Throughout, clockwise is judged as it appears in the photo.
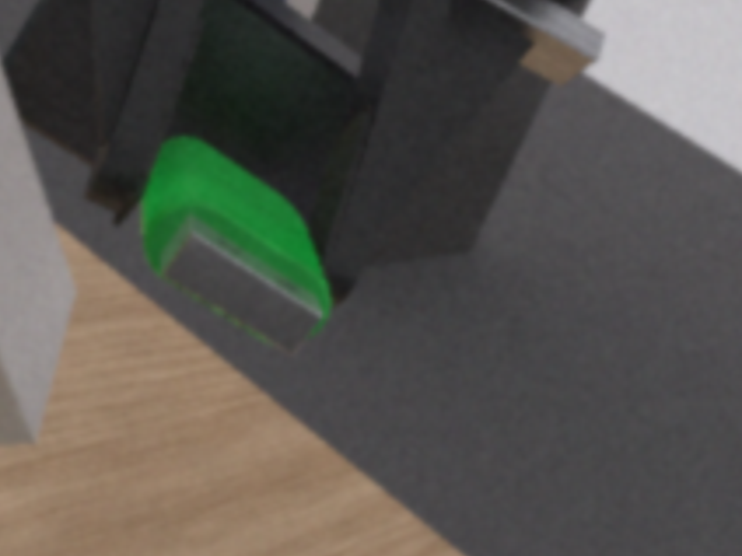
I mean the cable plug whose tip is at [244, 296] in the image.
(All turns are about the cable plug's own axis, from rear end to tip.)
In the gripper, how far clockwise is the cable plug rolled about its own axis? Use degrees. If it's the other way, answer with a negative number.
10
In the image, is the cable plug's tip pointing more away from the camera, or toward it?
toward
